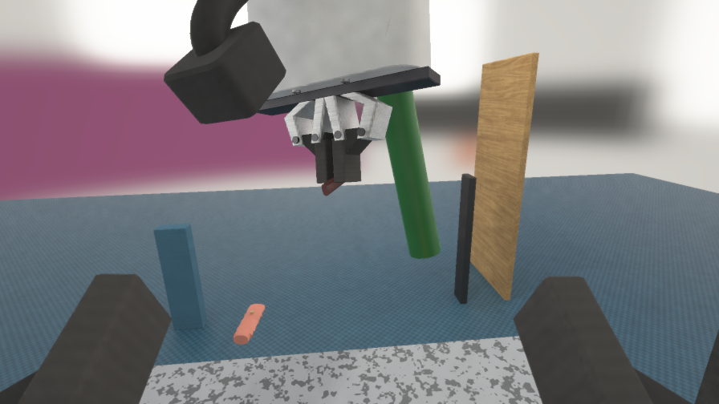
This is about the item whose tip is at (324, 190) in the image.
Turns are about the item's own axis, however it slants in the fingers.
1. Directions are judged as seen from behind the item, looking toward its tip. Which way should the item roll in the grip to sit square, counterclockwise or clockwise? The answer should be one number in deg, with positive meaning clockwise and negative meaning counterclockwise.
2
